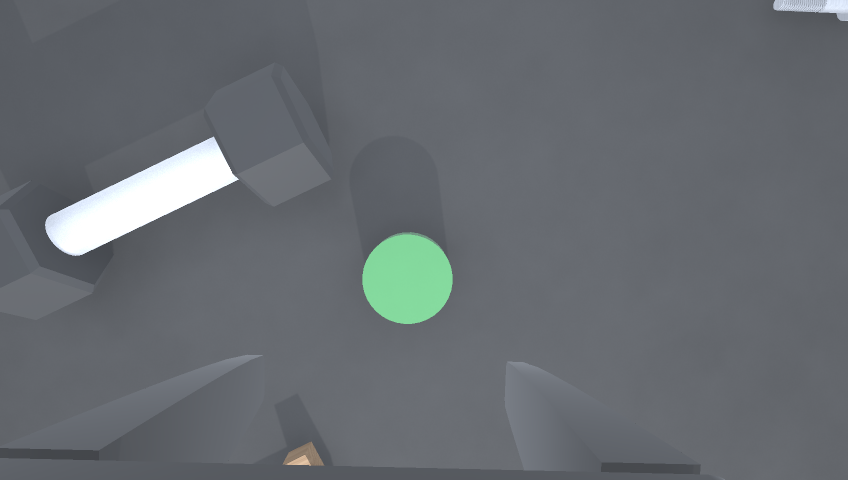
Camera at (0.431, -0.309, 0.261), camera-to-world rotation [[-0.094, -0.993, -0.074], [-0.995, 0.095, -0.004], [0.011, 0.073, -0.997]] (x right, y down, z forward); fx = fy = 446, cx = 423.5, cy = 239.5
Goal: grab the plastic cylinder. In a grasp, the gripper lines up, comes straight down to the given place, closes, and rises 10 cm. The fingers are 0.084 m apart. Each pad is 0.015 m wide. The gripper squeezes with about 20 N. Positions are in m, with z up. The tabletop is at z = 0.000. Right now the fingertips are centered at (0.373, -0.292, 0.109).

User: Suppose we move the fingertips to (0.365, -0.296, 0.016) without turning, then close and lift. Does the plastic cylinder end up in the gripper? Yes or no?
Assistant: No

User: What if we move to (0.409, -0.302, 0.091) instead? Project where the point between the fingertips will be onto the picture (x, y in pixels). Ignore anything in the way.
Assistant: (405, 267)

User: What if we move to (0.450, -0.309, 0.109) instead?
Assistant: (413, 152)

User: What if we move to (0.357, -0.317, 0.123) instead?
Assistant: (464, 435)

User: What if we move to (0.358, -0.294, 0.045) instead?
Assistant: (403, 358)

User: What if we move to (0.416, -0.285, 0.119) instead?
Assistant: (346, 261)

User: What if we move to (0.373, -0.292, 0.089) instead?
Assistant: (388, 360)
